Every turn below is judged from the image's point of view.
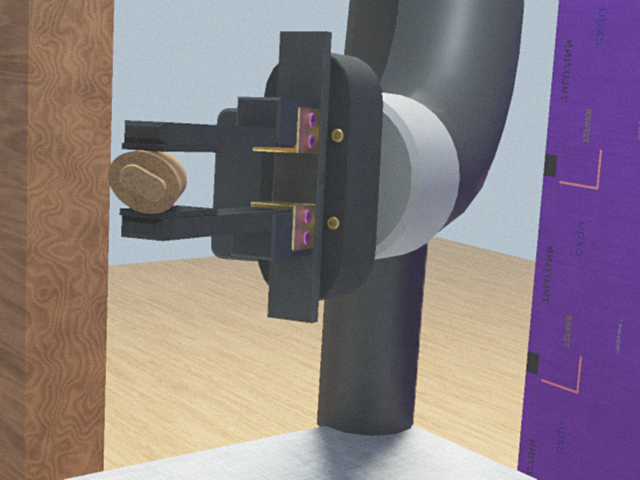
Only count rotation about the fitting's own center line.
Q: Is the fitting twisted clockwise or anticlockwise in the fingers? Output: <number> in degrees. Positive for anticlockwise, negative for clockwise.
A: -28
